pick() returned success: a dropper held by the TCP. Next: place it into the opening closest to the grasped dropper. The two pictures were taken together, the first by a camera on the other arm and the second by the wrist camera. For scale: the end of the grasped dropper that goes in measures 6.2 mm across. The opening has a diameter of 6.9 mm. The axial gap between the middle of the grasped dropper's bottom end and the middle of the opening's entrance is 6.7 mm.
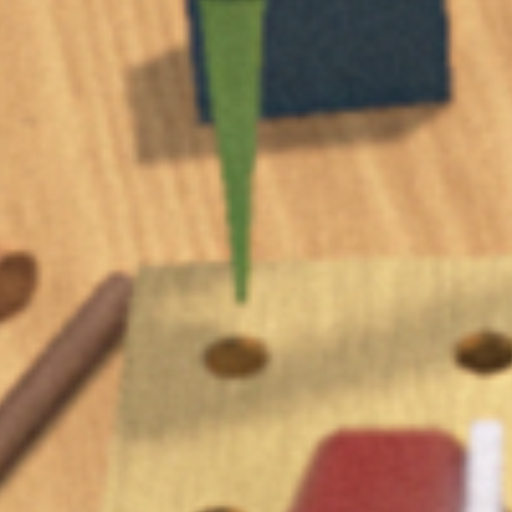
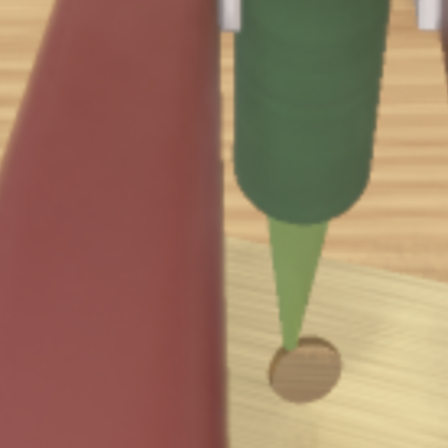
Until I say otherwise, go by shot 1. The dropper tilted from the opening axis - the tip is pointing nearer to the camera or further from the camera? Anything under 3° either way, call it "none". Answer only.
nearer
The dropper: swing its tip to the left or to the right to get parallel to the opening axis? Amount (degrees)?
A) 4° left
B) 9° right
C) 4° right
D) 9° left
C
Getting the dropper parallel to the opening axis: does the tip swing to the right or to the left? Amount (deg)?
right, 4°
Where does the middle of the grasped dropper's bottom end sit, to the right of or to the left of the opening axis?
right
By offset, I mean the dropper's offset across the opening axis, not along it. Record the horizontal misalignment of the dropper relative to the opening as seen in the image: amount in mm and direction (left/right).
1.2 mm right
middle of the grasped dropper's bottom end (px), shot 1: (242, 302)
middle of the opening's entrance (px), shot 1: (236, 357)
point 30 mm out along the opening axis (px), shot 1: (210, 120)
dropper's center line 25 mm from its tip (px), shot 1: (233, 66)
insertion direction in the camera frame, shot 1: [0.02, 0.74, 0.68]
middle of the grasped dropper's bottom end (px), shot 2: (289, 343)
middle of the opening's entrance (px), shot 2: (304, 369)
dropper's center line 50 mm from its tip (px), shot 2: (309, 54)
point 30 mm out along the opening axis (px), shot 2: (223, 184)
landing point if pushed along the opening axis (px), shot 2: (306, 381)
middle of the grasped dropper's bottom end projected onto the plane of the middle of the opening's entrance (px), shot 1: (247, 353)
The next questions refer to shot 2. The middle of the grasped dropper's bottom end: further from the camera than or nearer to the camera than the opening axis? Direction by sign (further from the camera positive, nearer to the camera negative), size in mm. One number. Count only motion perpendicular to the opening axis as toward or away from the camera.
-1.2
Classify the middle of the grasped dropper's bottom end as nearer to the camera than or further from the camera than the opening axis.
nearer
